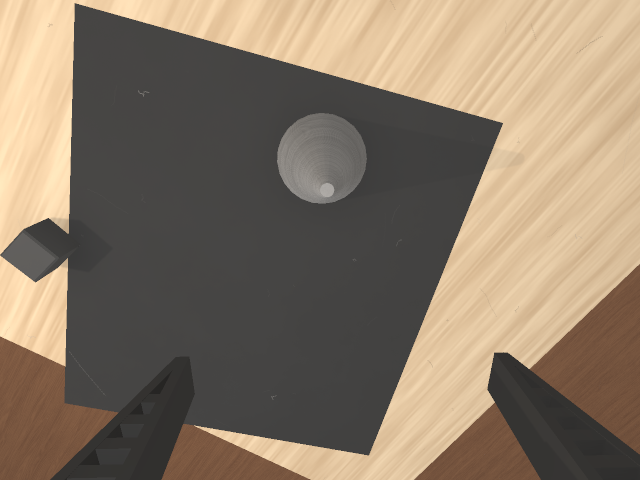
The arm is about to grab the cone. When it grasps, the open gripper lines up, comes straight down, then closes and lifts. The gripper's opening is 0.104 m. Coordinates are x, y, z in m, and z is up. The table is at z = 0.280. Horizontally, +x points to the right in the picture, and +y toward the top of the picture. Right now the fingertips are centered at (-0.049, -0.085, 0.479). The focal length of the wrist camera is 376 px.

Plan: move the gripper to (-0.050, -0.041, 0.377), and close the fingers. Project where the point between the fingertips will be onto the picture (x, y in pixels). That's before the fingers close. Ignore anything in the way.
(328, 184)

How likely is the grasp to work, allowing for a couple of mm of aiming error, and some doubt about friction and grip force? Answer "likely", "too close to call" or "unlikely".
likely

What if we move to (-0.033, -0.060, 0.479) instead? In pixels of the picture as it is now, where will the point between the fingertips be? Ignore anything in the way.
(392, 309)

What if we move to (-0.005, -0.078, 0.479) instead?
(469, 354)
